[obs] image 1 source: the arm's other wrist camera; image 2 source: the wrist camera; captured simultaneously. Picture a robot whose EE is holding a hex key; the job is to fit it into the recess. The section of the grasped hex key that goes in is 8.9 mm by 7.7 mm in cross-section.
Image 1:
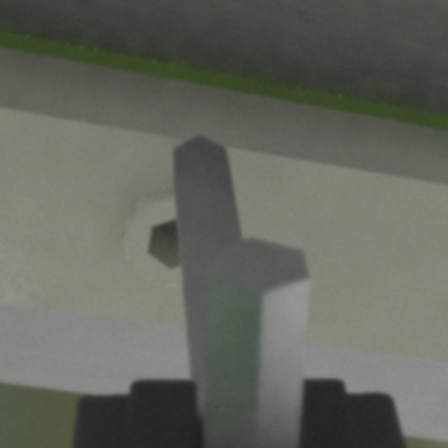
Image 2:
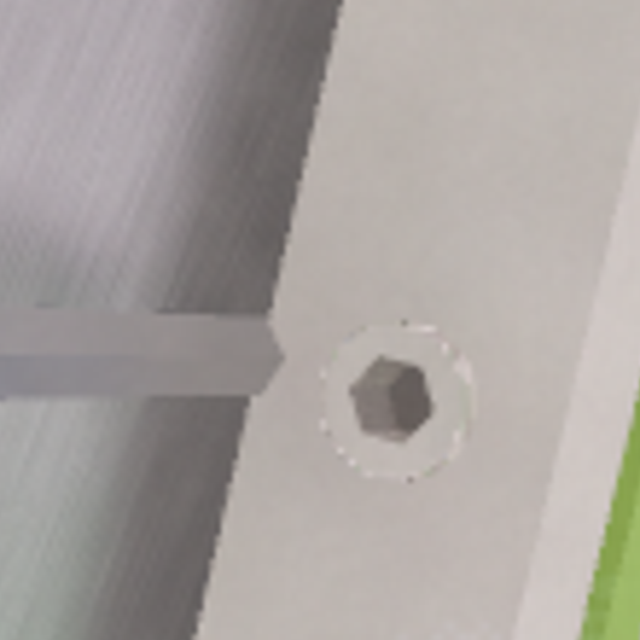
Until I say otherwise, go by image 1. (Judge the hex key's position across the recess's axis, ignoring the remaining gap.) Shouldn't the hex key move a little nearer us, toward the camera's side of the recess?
No
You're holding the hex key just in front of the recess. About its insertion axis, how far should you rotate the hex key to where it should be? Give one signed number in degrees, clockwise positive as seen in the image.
+10°
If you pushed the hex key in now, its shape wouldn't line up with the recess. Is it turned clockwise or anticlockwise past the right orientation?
It's turned anticlockwise past it.
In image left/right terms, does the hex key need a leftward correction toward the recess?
Yes
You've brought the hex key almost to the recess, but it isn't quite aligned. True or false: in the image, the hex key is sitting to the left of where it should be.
False
